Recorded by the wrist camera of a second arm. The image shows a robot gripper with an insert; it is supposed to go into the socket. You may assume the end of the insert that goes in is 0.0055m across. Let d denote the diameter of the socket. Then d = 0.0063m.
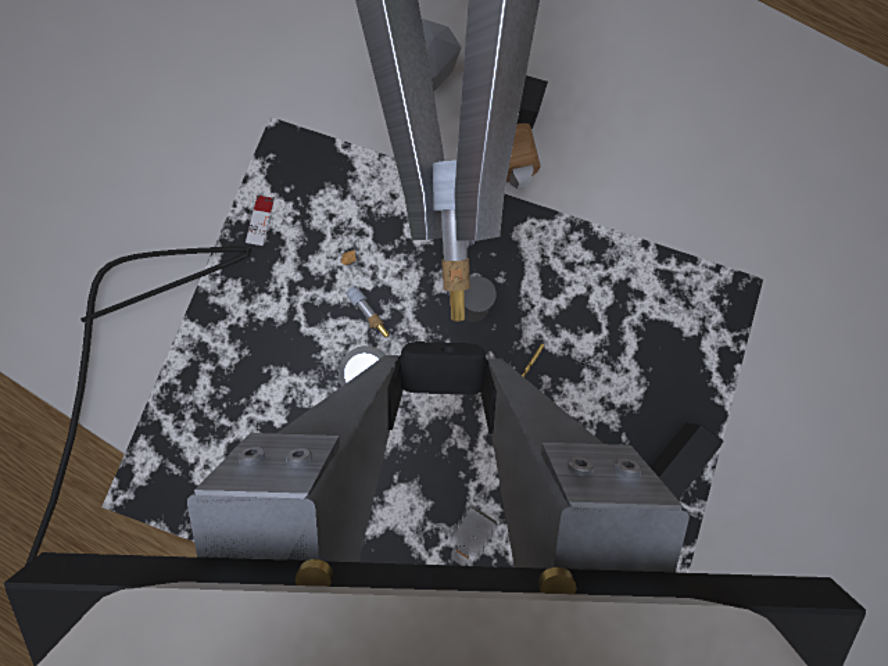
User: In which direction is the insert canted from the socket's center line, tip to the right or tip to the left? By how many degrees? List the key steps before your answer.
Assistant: Tip at (458, 319)
50 mm back along its center line: (452, 183)
If it were straight, that would be at (464, 183)
The difference has a component of 12.2 px to the left
At about 2.83 px/mm, that's 12.2 / 2.83 = 4.3 mm
Its tail end leans asin(4.3 / 50) = 5° that way, so its tip points to the right
Answer: 5° right
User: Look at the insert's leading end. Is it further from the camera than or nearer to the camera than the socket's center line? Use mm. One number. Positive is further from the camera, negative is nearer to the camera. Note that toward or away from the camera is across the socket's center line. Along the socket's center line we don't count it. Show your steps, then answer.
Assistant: Tip at (458, 319), socket at (448, 349)
Gap along the axis ≈ 11.4 mm
Pushed straight in, it lands at (457, 346)
Its miss has a component of 3.8 px further from the camera
Scale that way ≈ 0.86 px/mm
Offset = 3.8 / 0.86 = 4.4 mm
Answer: 4.4
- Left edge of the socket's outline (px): (440, 349)
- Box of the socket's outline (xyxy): [440, 346, 456, 352]
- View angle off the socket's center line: 69°
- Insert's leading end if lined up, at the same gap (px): (449, 321)
